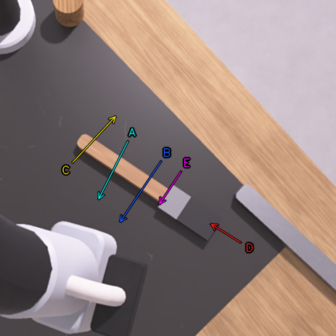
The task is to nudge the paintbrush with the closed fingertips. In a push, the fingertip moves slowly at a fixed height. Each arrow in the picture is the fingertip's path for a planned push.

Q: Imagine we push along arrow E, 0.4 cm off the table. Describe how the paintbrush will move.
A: It slides, and turns clockwise by about 20° (seen from above).
